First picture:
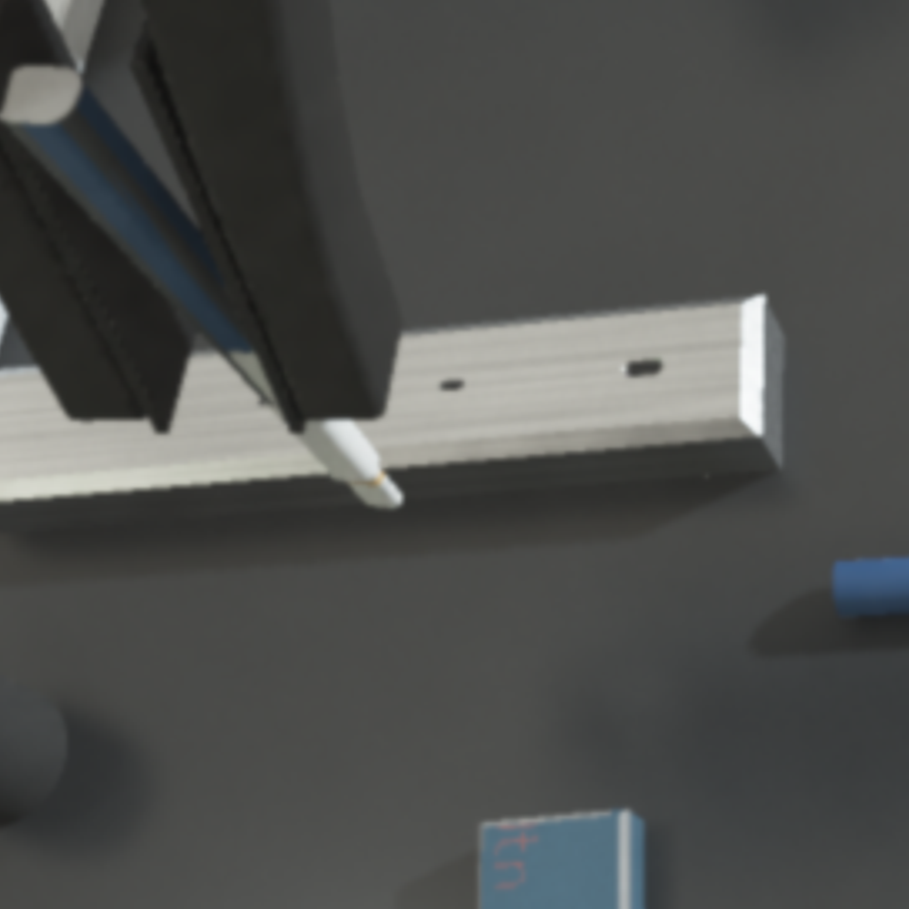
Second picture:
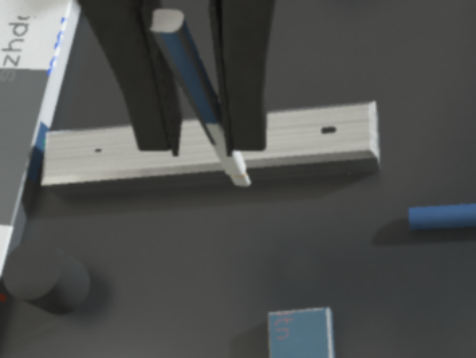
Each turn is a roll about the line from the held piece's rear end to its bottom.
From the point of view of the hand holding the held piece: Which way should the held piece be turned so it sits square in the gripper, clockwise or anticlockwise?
Anticlockwise
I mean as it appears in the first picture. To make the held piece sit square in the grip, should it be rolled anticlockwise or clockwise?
Anticlockwise
